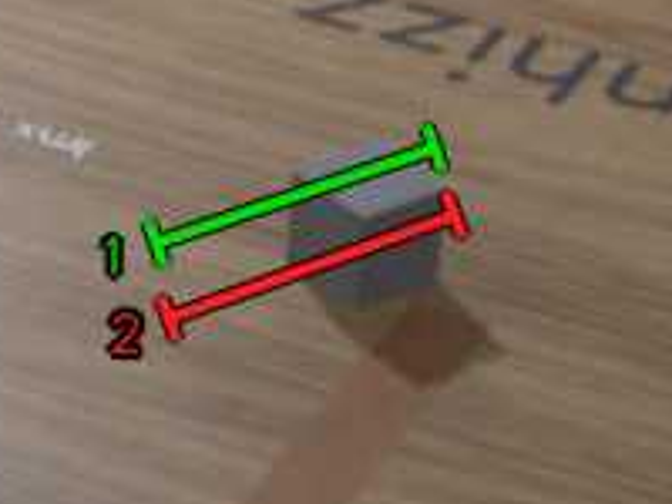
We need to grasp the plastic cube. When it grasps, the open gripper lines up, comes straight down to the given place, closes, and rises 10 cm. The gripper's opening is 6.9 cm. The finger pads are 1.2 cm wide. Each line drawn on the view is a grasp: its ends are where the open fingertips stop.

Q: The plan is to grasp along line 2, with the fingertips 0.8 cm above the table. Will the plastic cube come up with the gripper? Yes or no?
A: Yes
